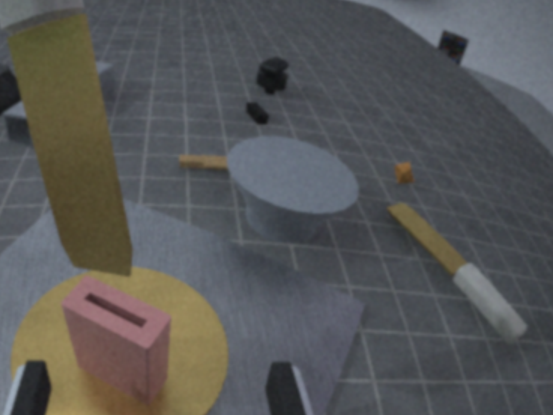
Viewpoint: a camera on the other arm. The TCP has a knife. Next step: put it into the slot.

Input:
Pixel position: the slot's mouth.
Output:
[114, 309]
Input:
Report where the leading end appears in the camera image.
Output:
[101, 270]
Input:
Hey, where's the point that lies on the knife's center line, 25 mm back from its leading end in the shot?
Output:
[81, 190]
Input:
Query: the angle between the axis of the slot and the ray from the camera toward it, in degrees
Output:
38.3
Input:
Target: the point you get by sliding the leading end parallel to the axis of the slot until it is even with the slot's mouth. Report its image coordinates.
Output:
[110, 338]
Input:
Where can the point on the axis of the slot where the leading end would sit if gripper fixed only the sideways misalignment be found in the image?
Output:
[107, 240]
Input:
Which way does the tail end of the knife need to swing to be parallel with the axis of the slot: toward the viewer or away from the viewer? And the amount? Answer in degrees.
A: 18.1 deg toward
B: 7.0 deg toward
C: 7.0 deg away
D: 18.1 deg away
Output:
A
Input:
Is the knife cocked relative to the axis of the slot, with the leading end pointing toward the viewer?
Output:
yes
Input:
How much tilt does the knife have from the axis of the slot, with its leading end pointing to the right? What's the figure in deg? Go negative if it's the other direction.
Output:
+6.6
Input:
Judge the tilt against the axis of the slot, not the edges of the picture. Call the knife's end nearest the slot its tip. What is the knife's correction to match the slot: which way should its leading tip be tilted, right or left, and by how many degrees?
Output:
Left, 6.6 degrees
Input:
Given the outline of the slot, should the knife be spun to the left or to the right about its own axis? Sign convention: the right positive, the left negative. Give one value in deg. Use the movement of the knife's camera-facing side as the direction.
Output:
-0.9
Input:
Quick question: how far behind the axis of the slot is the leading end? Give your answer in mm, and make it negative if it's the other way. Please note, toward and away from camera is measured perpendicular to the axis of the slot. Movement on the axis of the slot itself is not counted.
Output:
-13
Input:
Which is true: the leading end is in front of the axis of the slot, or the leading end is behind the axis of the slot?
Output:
in front
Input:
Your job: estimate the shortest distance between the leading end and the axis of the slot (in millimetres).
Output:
13
